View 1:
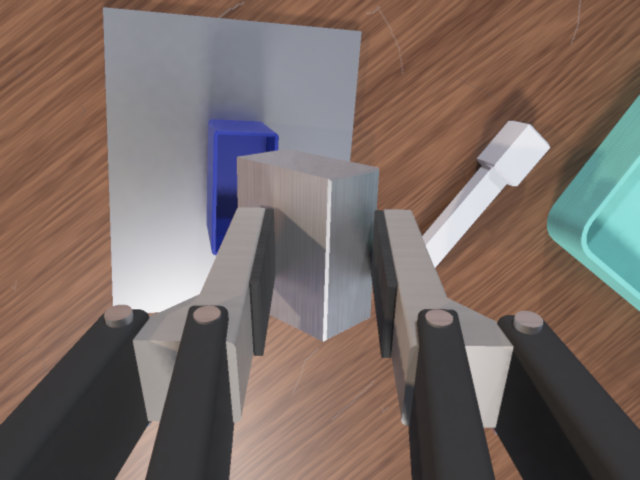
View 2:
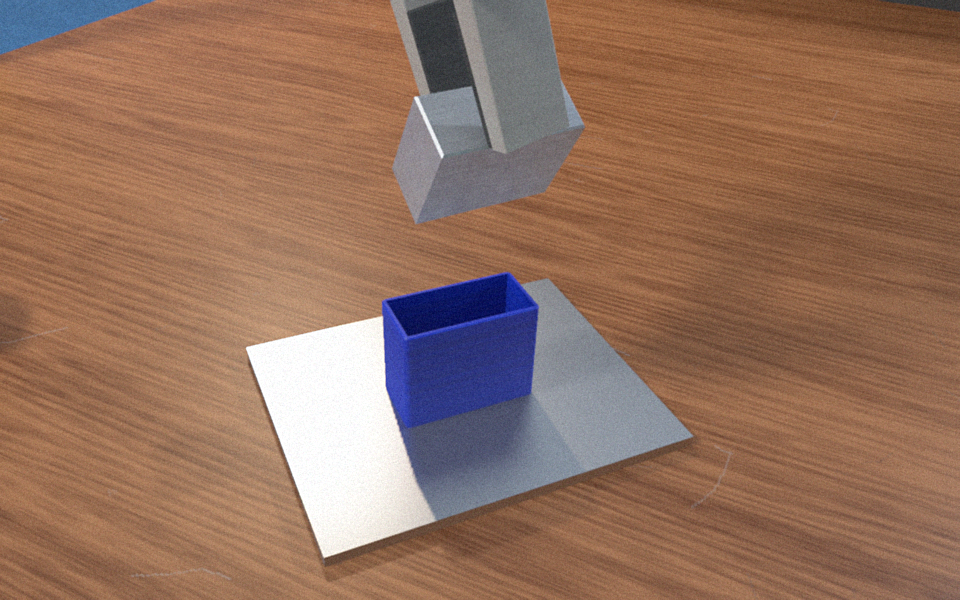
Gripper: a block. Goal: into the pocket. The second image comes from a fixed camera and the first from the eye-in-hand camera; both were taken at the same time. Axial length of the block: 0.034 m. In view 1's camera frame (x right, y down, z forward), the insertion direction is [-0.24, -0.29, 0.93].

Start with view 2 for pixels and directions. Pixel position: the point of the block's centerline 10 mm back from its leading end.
x=478, y=162

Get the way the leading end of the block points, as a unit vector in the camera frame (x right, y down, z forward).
[-0.26, 0.41, 0.88]

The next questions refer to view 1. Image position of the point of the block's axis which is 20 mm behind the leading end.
x=312, y=241

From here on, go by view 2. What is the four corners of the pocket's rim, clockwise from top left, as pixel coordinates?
x=385, y=300, x=507, y=273, x=535, y=305, x=407, y=336

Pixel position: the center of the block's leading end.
x=469, y=181

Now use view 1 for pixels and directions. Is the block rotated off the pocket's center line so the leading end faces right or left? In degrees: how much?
32 degrees left

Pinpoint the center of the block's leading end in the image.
x=262, y=224

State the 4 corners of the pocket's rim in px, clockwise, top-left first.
x=217, y=134, x=275, y=136, x=269, y=251, x=215, y=252

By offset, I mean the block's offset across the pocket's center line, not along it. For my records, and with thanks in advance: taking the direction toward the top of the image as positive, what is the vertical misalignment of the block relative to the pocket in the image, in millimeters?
+2 mm

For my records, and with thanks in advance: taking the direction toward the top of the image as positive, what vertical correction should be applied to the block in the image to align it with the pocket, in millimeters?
-2 mm

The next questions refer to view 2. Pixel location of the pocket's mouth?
x=460, y=303

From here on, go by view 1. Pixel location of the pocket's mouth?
x=244, y=195

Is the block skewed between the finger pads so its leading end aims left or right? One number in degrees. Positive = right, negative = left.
-47

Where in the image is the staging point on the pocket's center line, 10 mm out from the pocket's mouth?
x=248, y=202

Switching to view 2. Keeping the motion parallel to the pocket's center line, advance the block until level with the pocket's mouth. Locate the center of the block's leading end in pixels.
x=466, y=302

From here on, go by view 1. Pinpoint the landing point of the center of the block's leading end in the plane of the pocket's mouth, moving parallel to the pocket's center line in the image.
x=245, y=190

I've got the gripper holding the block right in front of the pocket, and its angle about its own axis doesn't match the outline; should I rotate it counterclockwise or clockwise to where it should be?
Rotate it 4° clockwise.

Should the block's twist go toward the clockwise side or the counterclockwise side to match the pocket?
clockwise

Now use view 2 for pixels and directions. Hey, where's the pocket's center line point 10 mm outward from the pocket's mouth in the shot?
x=461, y=276

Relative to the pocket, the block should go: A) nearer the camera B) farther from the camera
A
